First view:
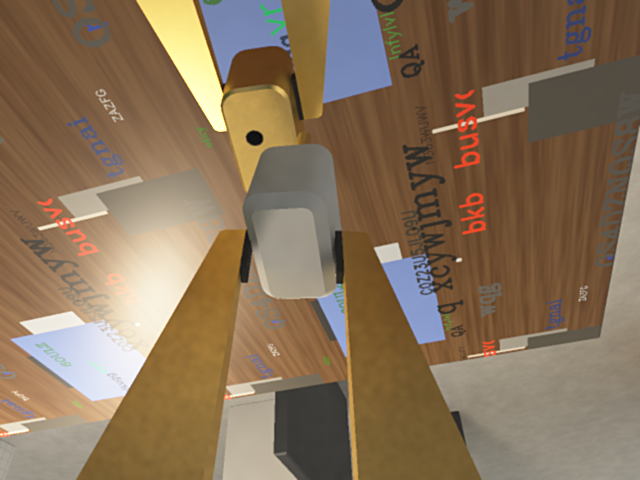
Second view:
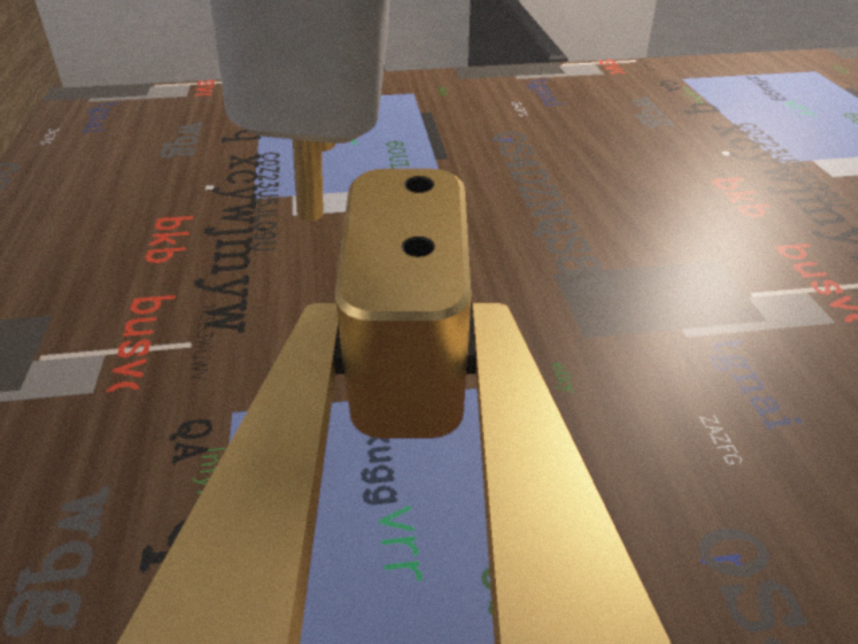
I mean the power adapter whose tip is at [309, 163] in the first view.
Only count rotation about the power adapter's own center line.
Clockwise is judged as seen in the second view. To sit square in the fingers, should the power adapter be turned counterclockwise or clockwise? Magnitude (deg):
clockwise, 8°
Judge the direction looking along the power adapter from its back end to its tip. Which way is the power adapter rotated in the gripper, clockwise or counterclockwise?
counterclockwise
